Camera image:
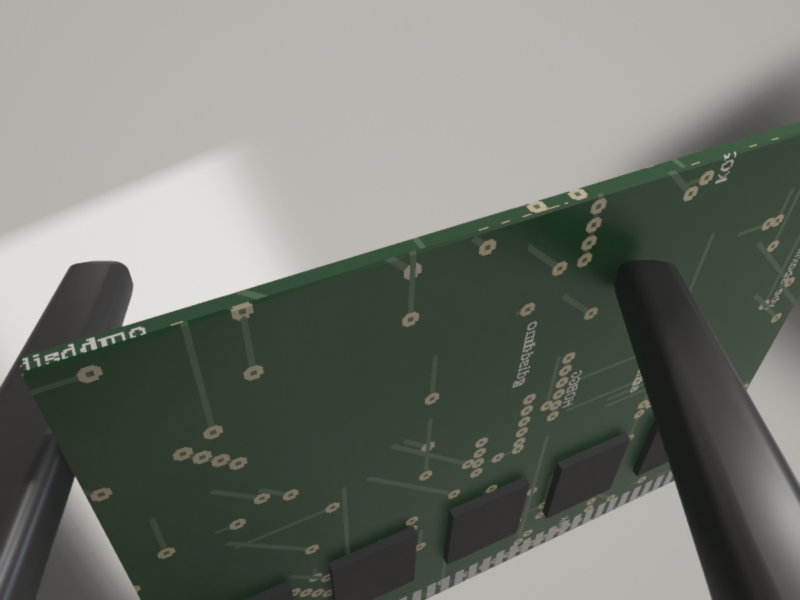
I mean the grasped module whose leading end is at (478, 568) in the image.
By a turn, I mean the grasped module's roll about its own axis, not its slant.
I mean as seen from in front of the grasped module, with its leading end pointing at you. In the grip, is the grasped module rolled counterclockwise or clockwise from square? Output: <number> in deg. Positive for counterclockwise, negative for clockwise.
-24.6

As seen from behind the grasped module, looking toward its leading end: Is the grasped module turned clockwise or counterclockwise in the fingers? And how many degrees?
24.6° counterclockwise

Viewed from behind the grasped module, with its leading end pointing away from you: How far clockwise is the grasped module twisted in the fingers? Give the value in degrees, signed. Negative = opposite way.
-24.6

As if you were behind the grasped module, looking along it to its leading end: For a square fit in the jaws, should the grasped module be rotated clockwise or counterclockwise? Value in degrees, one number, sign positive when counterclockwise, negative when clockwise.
-24.6
